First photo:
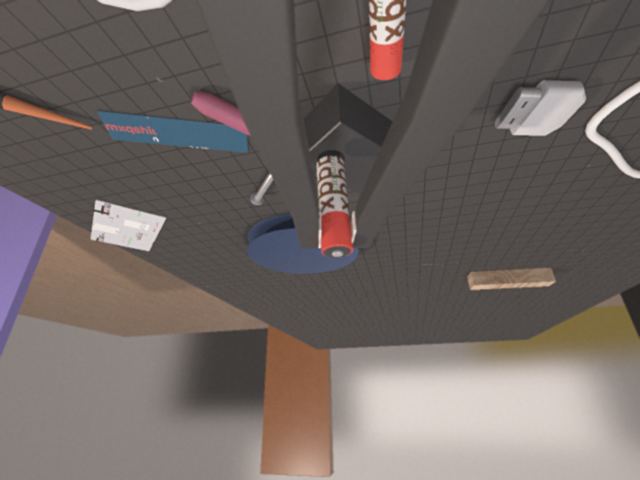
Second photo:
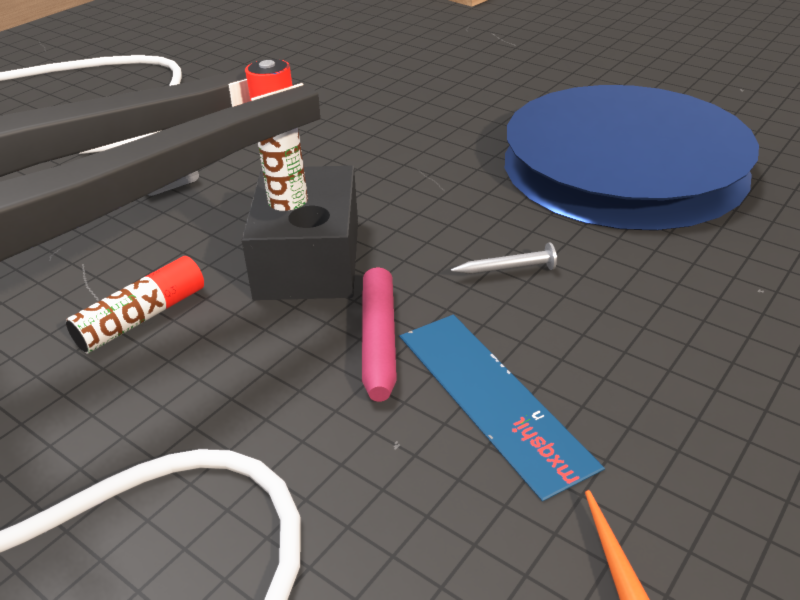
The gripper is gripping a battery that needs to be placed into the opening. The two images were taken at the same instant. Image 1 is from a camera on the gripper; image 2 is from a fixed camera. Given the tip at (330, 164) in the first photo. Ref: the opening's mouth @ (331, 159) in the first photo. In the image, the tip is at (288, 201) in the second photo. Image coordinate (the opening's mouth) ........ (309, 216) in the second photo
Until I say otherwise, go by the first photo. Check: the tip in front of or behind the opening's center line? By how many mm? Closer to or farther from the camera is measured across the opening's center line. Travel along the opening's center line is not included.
in front, 8.5 mm
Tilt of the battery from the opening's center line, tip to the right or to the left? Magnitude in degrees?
left, 2.0 degrees
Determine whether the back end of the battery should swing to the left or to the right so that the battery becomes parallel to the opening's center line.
left
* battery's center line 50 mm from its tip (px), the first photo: (337, 252)
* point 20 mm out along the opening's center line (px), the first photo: (332, 188)
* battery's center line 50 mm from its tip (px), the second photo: (267, 66)
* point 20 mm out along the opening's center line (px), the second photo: (303, 169)
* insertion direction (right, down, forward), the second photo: [0.03, 0.79, 0.62]
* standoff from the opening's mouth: 10.5 mm
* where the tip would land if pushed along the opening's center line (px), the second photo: (291, 225)
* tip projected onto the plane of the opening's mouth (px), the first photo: (329, 148)
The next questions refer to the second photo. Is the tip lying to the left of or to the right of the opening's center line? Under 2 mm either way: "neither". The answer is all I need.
left
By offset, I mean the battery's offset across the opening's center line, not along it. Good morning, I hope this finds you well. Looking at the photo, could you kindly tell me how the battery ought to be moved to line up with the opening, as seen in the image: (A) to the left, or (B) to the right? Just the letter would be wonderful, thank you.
B
